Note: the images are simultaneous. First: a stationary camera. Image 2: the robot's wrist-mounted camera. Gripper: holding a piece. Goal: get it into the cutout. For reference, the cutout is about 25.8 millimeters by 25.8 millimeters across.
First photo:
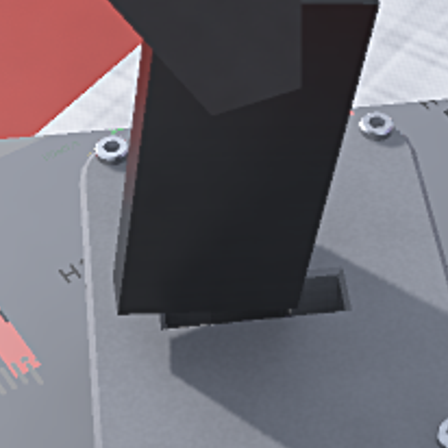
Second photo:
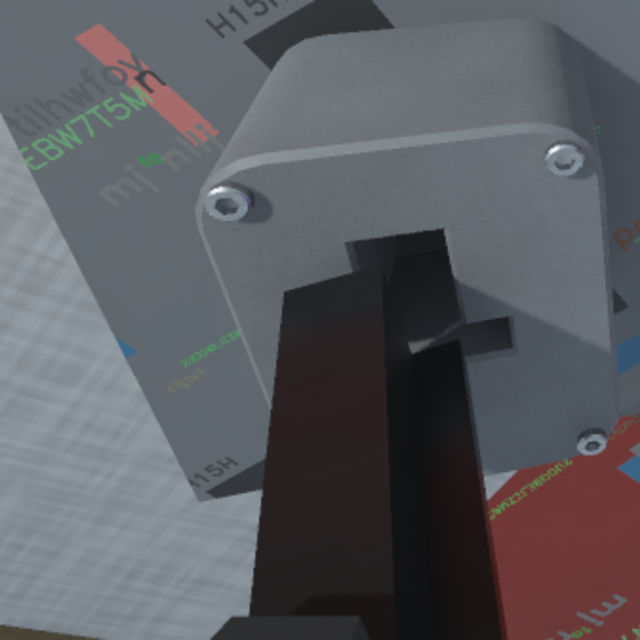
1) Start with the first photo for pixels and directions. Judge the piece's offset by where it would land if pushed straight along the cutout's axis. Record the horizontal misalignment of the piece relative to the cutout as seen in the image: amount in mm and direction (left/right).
7.2 mm left

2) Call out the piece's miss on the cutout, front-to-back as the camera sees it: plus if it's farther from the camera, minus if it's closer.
-1.5 mm

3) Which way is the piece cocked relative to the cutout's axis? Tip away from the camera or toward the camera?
away

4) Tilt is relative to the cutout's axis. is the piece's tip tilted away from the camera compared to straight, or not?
yes

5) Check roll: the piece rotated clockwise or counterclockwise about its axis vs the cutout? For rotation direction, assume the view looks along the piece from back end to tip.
counterclockwise

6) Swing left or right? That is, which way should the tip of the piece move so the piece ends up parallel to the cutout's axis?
right
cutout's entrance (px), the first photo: (245, 250)
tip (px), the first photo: (196, 241)
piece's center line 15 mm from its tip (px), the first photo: (209, 172)
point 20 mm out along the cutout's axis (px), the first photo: (243, 153)
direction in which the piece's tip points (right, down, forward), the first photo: [-0.16, 0.66, 0.74]
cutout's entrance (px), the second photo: (414, 306)
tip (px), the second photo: (358, 340)
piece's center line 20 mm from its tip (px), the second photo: (358, 471)
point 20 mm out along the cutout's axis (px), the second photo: (396, 426)
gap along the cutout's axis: 3.9 mm
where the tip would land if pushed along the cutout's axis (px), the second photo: (363, 319)
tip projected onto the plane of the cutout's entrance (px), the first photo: (197, 259)

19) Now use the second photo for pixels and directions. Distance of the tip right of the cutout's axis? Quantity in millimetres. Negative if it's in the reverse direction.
-6.6

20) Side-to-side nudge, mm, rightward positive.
6.6 mm
